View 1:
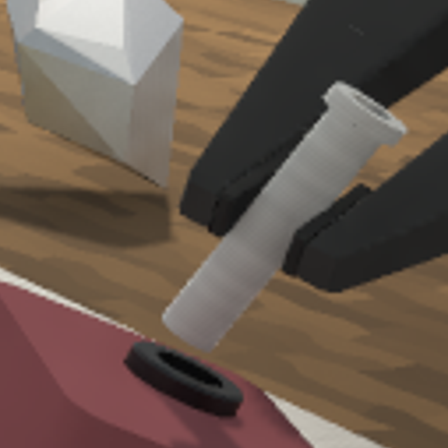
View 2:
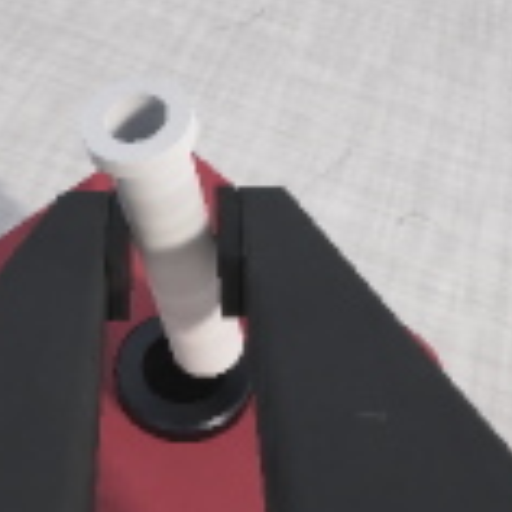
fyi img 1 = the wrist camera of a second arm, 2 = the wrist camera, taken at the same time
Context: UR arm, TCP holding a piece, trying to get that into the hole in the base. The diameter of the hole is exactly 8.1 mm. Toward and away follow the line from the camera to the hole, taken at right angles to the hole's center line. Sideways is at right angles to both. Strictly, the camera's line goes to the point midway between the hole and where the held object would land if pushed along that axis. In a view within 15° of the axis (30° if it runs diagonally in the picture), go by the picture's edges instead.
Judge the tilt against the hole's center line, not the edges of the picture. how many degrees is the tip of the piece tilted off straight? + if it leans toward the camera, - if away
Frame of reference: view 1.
-3.8°
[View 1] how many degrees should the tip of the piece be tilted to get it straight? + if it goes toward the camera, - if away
+3.8°
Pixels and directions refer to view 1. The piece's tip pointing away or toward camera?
away
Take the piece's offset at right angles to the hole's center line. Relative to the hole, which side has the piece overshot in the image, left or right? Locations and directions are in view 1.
Left
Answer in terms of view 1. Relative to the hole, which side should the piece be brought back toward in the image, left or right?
Right
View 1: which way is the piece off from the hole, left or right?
left
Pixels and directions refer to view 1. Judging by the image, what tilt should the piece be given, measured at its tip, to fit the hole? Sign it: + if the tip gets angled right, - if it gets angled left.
9.6°
